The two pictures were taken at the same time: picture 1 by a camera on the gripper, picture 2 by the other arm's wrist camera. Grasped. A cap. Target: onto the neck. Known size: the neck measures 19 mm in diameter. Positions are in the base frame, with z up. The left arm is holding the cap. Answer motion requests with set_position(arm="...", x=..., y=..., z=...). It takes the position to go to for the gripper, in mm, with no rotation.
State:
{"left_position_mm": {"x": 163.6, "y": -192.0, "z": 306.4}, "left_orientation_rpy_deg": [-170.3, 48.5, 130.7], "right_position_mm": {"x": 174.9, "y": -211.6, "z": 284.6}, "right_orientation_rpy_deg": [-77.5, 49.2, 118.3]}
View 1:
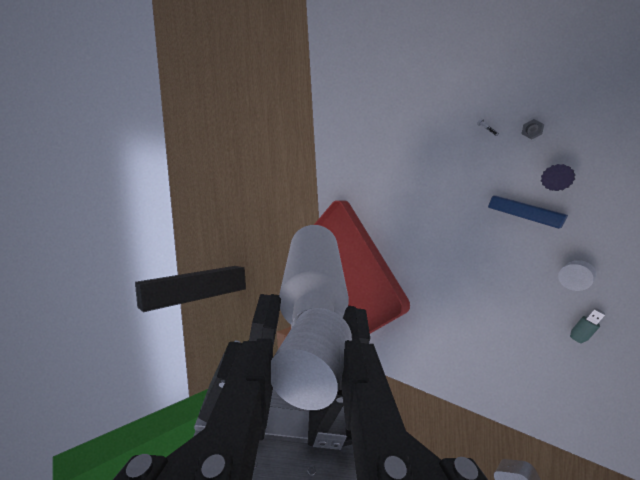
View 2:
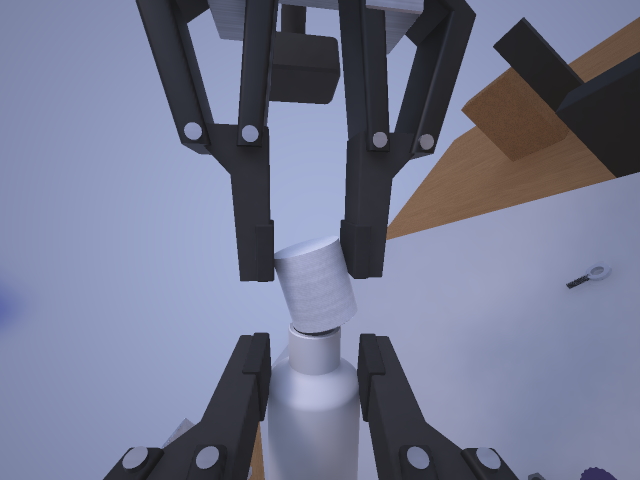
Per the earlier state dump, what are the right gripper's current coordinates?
{"x": 174.9, "y": -211.6, "z": 284.6}
